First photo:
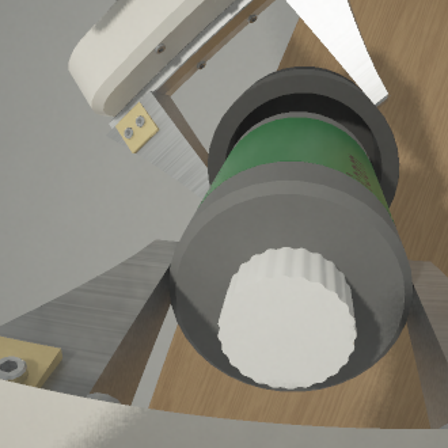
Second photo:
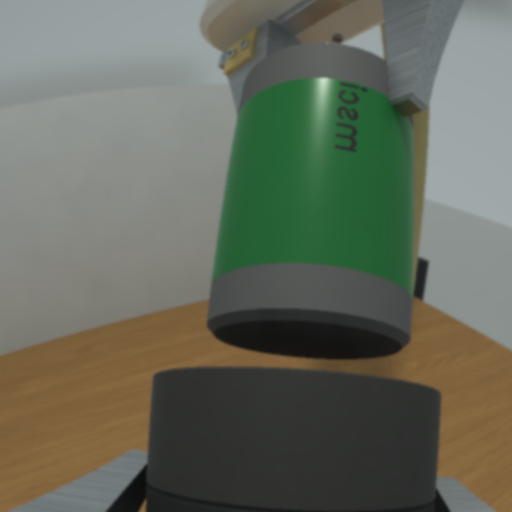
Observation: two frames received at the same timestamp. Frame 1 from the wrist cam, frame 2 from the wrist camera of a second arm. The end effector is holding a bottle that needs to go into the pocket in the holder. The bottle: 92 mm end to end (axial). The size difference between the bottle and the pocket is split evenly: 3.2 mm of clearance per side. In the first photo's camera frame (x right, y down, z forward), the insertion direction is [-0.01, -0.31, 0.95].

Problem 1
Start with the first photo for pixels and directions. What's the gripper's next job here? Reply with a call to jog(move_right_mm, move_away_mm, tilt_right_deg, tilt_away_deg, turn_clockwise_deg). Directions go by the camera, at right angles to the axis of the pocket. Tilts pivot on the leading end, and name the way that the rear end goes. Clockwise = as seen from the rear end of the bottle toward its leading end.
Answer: jog(1.4, -1.5, 0, -1, 0)
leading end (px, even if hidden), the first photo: (298, 184)
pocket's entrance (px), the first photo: (303, 171)
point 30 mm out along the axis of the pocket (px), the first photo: (302, 197)
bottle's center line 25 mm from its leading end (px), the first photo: (296, 209)
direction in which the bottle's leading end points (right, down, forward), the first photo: [0.00, -0.32, 0.95]
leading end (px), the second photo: (307, 343)
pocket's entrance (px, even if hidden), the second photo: (296, 386)
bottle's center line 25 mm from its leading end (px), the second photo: (314, 251)
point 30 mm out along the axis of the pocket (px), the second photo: (304, 273)
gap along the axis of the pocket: 11 mm
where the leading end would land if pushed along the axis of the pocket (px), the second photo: (304, 387)
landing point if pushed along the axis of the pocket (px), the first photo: (299, 175)
